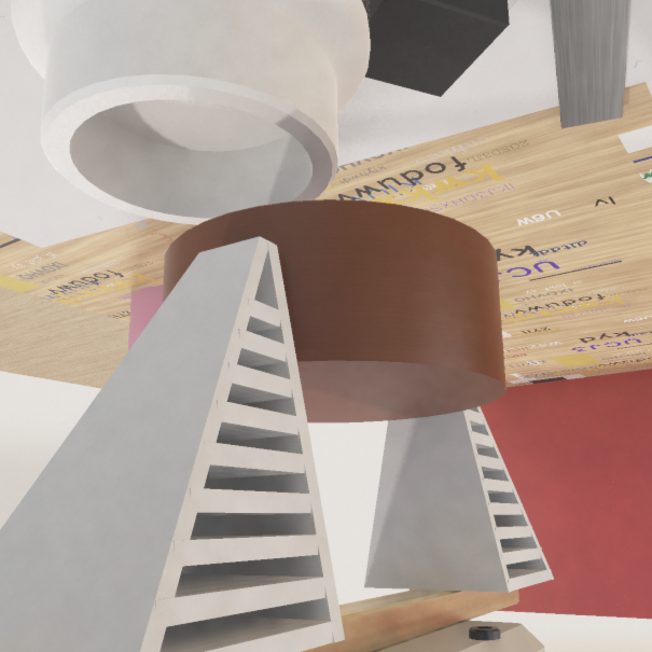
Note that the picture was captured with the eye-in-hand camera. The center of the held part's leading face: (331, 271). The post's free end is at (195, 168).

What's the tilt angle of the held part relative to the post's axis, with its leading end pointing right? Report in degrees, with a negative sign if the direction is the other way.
0
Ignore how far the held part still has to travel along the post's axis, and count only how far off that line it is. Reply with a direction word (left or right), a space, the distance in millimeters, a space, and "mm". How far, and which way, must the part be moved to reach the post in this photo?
left 24 mm
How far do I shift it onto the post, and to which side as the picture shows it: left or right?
24 mm to the left
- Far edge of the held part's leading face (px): (318, 318)
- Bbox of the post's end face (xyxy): [47, 85, 332, 225]
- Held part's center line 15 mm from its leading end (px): (332, 357)
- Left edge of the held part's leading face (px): (165, 267)
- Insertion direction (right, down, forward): [-0.02, -0.97, 0.23]
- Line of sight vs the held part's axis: 70 degrees
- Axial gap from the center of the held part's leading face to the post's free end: 20 mm
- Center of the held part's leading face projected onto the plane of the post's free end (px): (330, 167)
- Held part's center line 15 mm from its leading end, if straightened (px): (332, 357)
